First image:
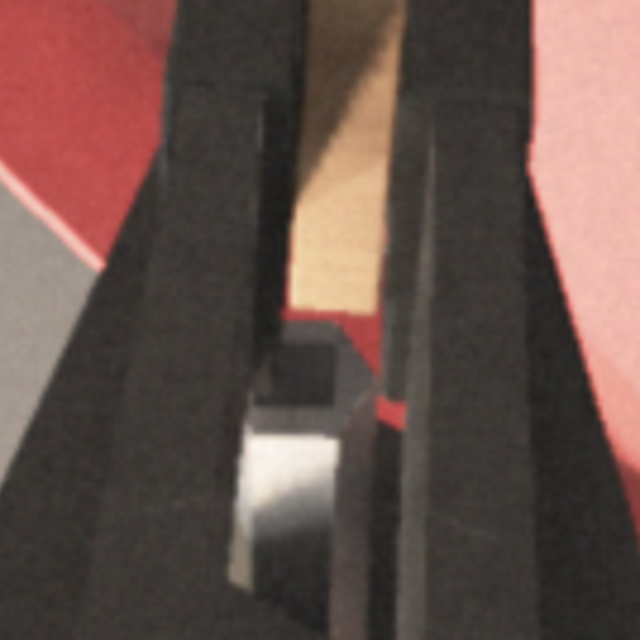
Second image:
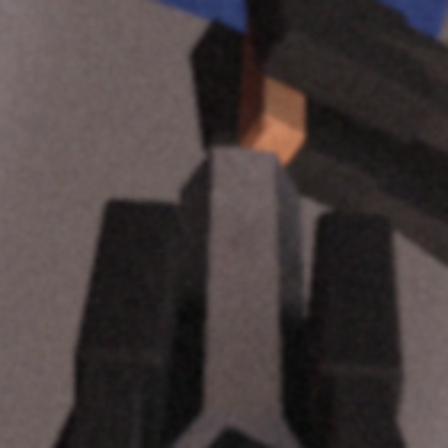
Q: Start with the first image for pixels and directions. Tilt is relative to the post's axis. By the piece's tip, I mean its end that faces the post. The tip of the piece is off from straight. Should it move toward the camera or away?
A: toward

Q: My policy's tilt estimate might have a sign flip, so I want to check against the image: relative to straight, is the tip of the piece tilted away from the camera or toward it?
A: The tip is tilted away from the camera.

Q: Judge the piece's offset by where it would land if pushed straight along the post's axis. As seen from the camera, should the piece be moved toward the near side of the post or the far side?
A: near

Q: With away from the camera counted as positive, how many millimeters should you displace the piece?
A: -6 mm

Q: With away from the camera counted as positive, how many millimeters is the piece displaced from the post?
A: 6 mm

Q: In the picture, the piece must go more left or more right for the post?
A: More right

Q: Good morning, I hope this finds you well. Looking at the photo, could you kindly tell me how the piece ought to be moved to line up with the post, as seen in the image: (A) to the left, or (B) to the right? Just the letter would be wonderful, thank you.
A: B

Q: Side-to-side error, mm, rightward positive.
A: -3 mm
